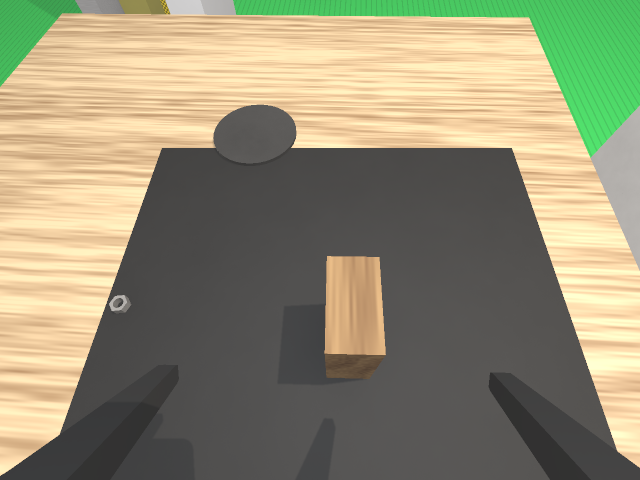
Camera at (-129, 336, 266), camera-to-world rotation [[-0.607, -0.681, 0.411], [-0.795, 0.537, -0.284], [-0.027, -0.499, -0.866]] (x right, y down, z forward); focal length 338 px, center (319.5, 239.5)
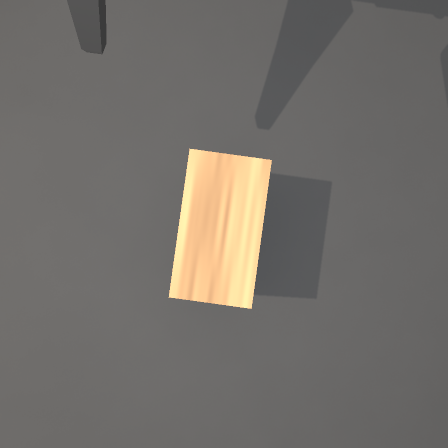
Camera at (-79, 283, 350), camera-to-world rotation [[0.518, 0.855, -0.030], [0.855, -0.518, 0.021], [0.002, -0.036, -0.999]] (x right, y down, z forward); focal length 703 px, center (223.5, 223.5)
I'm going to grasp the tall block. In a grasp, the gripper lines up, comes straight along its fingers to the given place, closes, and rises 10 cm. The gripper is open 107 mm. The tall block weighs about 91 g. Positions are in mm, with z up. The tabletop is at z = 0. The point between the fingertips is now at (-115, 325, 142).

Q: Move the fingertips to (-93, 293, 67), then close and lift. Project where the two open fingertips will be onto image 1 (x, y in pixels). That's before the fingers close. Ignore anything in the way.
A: (260, 325) and (442, 329)

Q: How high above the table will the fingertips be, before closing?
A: 67 mm

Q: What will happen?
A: It's held firmly, and lifts cleanly.

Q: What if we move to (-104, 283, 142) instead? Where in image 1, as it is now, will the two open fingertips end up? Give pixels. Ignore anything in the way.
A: (262, 280) and (536, 284)

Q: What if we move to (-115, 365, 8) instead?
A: (201, 443) and (365, 449)

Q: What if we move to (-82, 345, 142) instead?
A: (92, 332) and (380, 338)

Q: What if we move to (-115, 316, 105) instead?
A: (228, 372) and (468, 377)

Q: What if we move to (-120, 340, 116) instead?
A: (175, 417) and (447, 425)

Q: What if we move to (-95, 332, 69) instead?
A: (201, 370) and (396, 375)

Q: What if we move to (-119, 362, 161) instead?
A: (29, 462) and (437, 477)
